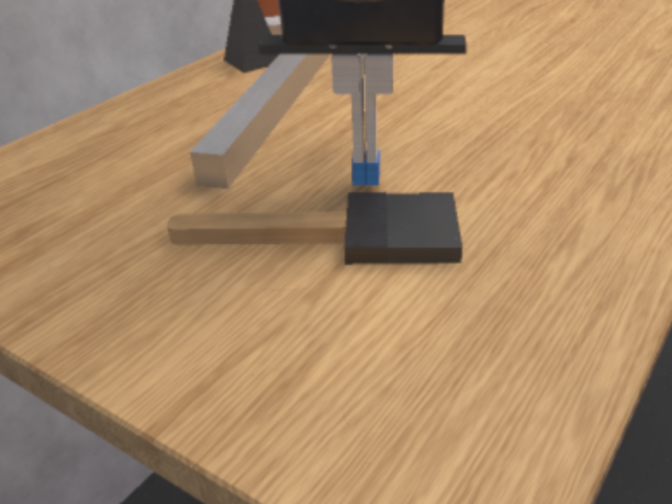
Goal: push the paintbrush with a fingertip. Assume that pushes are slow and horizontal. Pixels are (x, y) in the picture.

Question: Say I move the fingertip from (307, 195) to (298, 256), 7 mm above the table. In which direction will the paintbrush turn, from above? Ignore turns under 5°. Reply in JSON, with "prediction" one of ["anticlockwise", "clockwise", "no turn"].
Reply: {"prediction": "anticlockwise"}

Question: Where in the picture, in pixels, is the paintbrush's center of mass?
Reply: (351, 226)
